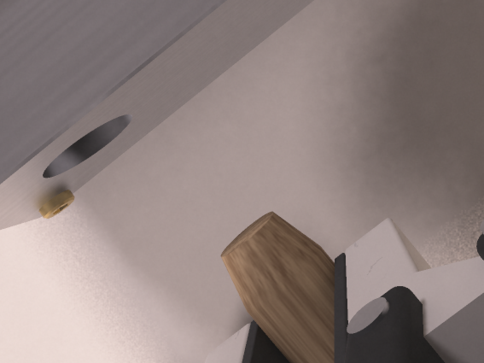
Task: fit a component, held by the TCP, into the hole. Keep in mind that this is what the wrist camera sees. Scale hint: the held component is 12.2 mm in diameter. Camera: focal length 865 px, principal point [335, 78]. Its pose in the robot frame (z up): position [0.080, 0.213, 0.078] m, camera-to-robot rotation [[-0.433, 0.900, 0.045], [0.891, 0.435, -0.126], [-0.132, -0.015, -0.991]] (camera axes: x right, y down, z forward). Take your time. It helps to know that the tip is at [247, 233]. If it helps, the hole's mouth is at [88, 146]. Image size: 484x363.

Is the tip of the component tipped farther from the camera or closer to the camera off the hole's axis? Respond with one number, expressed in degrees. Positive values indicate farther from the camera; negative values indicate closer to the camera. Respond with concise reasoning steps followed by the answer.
If it were straight, the component would be seen about 89° from end-on
It's seen about 99° from end-on
Its back end leans 99 - 89 = 10° farther from the camera, so its tip points closer to the camera
=> -10

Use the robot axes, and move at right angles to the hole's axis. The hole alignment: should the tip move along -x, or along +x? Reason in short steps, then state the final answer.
Move right ≈ -9.3 mm, along [-0.85, 0.42, -0.32]
Move farther from the camera ≈ 3.4 mm, along [0.29, -0.14, -0.95]
x: -9.3 × -0.85 + 3.4 × 0.29 = 8.9 mm
=> +x

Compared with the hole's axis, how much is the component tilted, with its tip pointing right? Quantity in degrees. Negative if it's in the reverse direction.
-3

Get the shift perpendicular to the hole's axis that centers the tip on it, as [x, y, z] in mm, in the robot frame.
[8.9, -4.4, -0.2]

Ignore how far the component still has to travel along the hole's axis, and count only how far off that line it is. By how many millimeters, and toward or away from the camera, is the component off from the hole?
3.4 mm toward the camera.

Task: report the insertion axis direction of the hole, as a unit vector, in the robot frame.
[-0.44, -0.90, 0.00]

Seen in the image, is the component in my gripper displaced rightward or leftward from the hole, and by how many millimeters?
Rightward, 9.3 mm

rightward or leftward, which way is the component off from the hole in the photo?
rightward
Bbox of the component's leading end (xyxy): [220, 211, 273, 256]
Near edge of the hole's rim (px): [80, 138]
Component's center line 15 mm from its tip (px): [321, 323]
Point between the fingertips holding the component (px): [337, 335]
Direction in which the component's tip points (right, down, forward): [-0.63, -0.78, -0.08]

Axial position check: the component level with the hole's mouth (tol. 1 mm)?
No
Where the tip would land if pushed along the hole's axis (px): [146, 98]
